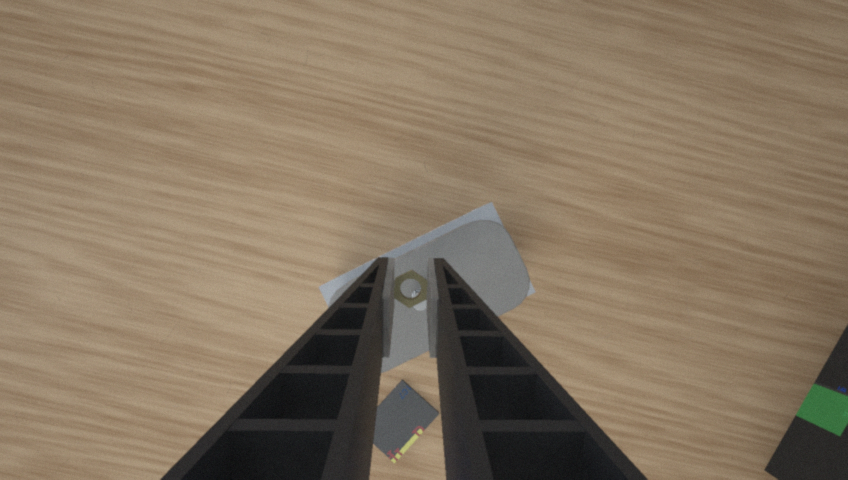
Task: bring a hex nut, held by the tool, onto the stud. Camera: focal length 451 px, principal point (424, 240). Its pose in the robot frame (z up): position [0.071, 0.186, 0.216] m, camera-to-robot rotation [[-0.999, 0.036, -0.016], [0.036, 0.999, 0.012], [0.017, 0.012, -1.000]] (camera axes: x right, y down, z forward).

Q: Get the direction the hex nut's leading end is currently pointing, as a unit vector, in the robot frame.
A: [0.01, 0.00, -1.00]
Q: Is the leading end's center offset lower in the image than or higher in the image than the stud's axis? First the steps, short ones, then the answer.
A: Leading end at (410, 287), stud at (420, 301)
Gap along the axis ≈ 6.8 mm
Pushed straight on, it lands at (410, 284)
Its miss has a component of 16.5 px up in the image
Scale that way ≈ 3.12 px/mm
Offset = 16.5 / 3.12 = 5.3 mm
Answer: Higher
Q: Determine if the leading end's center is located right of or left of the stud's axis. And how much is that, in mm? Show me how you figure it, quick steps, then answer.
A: Leading end at (410, 287), stud at (420, 301)
Gap along the axis ≈ 6.8 mm
Pushed straight on, it lands at (410, 284)
Its miss has a component of 9.7 px left
Scale that way ≈ 3.13 px/mm
Offset = 9.7 / 3.13 = 3.1 mm
Answer: Left, 3.1 mm
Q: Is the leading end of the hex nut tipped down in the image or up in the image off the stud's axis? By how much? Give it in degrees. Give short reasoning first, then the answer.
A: Leading end at (410, 287)
10 mm back along its center line: (410, 291)
If it were straight, that would be at (410, 291)
The difference has a component of 0.0 px down in the image
At about 3.54 px/mm, that's 0.0 / 3.54 = 0.0 mm
Its tail end leans asin(0.0 / 10) = 0° that way
Answer: 0 degrees
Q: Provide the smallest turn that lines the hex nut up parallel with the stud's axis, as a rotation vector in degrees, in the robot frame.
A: [0, 1, 0]
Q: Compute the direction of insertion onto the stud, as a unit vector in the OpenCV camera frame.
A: [-0.02, -0.01, 1.00]
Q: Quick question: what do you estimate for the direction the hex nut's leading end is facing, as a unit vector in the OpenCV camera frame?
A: [-0.03, -0.01, 1.00]
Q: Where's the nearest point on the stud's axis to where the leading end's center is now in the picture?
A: (420, 304)
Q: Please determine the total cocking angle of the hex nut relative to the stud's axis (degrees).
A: 1 degree
